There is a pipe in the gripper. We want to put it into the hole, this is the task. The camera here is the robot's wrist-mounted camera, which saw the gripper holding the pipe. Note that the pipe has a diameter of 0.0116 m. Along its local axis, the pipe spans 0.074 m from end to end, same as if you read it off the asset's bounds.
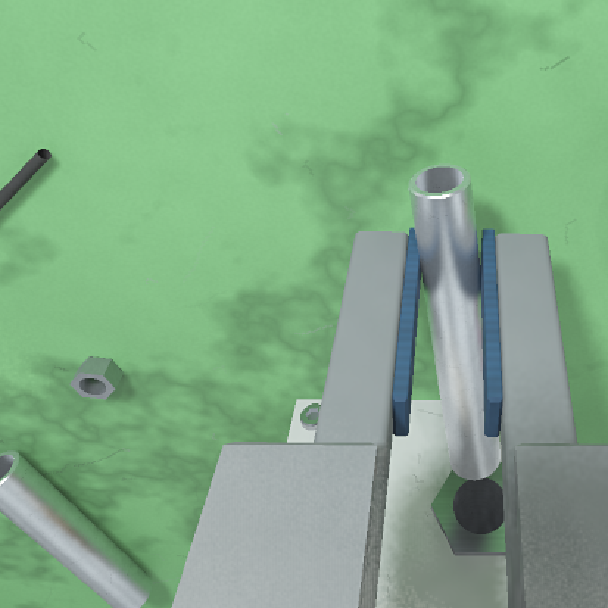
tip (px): [475, 456]
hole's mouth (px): [480, 504]
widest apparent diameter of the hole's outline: 57 px
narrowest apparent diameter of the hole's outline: 54 px
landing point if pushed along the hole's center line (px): [472, 495]
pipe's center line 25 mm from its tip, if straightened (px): [479, 385]
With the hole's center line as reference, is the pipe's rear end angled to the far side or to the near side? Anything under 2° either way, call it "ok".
far side
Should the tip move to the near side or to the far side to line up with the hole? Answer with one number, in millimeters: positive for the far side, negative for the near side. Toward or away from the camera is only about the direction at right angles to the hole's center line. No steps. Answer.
-2
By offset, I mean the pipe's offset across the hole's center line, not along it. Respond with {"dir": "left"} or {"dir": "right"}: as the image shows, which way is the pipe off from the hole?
{"dir": "left"}
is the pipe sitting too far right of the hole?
no
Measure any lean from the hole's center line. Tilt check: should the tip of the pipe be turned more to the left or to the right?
left
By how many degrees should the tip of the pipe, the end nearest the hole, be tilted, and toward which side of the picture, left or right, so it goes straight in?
8° to the left
